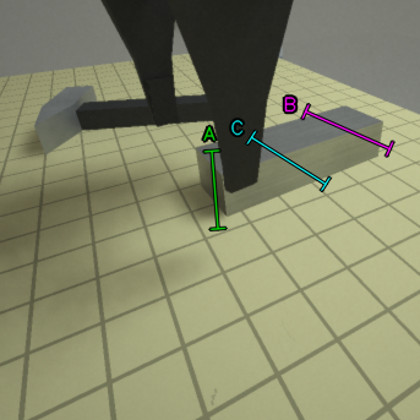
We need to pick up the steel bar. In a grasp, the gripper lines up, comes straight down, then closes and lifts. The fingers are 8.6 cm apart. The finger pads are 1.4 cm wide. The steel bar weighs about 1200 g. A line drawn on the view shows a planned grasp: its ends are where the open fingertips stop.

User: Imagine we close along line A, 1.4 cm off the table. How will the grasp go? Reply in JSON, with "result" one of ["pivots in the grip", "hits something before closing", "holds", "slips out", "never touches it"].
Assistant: {"result": "slips out"}
